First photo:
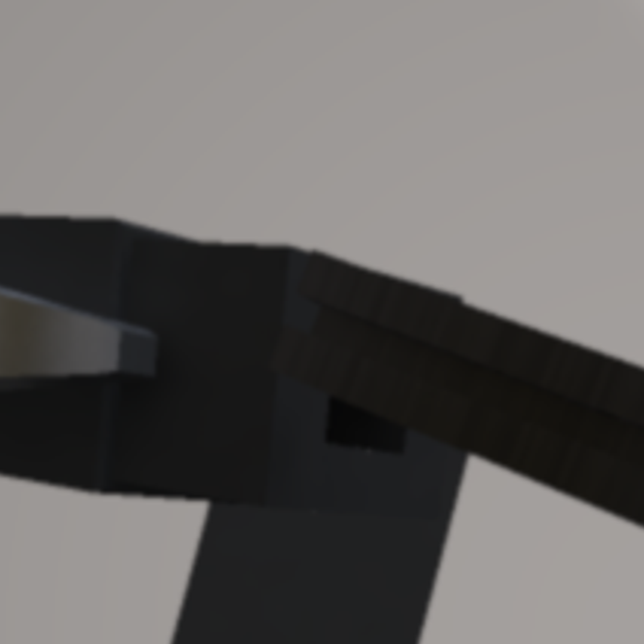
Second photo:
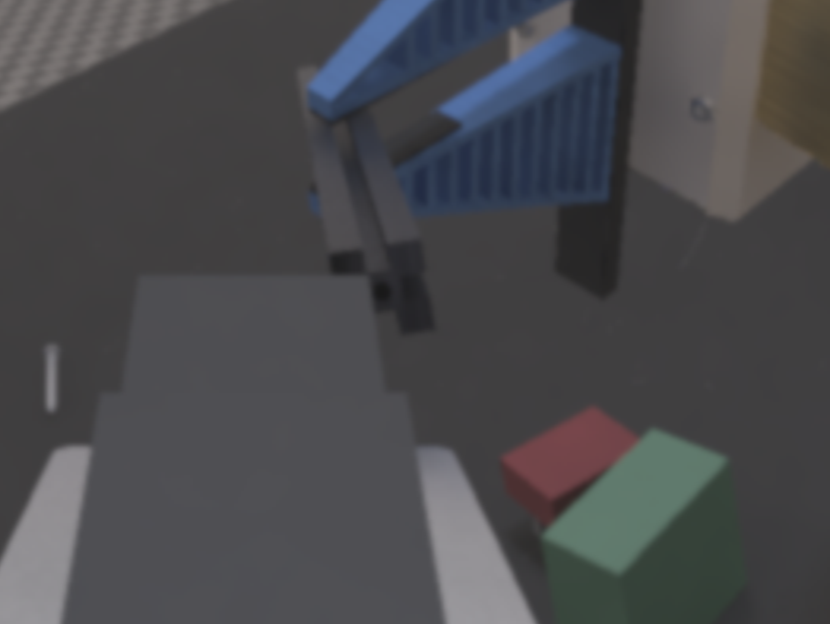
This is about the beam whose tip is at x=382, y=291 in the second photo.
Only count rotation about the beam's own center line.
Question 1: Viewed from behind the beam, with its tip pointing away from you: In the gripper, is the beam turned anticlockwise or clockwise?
clockwise
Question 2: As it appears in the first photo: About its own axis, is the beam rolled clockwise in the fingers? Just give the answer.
yes
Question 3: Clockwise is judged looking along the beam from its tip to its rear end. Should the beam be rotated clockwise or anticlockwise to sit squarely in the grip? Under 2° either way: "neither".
clockwise
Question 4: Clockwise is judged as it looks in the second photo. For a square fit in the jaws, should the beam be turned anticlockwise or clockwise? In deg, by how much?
clockwise, 7°
